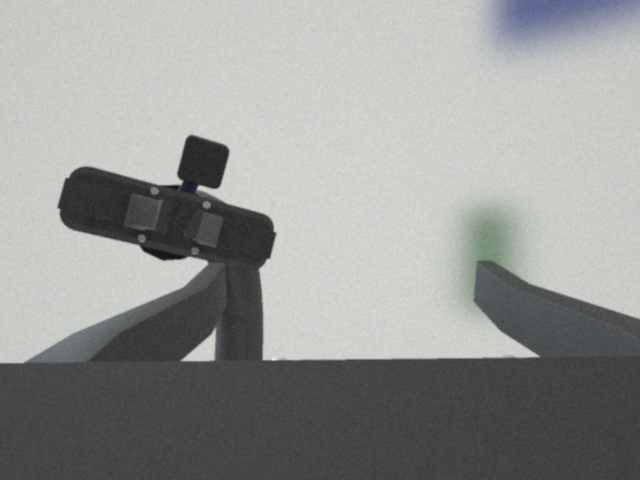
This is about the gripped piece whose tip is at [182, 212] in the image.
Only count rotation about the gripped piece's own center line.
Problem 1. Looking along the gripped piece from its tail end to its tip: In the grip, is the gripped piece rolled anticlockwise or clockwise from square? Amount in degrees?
19° anticlockwise
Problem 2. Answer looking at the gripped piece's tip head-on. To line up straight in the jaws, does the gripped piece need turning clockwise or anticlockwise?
anticlockwise
